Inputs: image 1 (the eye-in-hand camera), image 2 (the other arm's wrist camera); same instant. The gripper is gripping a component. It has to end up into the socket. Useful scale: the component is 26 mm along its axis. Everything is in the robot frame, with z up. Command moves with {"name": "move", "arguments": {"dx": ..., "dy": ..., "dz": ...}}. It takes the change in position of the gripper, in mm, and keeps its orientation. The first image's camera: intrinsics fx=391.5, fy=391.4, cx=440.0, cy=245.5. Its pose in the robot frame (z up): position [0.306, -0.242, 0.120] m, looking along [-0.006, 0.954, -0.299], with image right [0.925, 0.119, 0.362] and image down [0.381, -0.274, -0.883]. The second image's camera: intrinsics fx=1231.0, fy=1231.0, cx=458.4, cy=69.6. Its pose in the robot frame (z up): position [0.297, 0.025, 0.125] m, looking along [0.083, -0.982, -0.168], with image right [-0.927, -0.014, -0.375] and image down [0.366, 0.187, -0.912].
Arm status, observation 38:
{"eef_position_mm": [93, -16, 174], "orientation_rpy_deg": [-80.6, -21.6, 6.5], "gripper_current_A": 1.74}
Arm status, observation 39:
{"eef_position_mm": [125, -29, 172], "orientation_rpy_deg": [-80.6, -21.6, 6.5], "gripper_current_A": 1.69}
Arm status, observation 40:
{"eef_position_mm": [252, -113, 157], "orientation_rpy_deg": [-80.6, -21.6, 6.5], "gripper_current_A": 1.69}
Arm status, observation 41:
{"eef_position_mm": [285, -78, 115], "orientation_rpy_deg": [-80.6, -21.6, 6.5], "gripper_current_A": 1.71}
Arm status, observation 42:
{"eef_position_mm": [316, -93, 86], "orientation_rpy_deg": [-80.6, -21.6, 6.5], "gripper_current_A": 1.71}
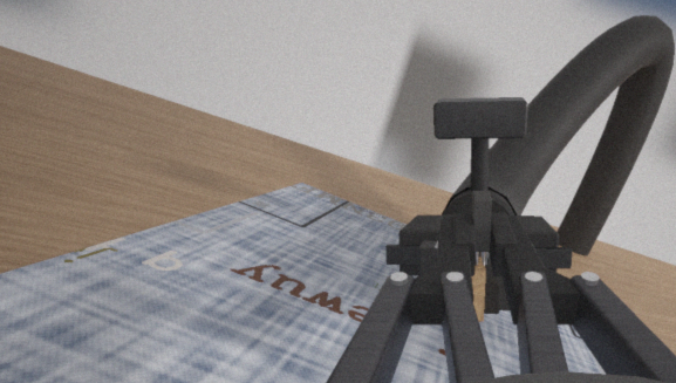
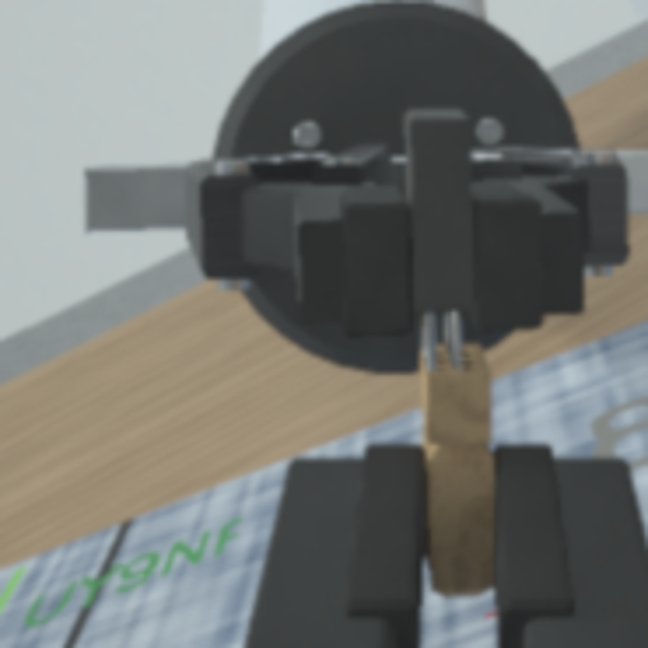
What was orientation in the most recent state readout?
[-80.6, -21.6, 6.5]

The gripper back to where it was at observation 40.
{"name": "move", "arguments": {"dx": -64, "dy": -20, "dz": 71}}
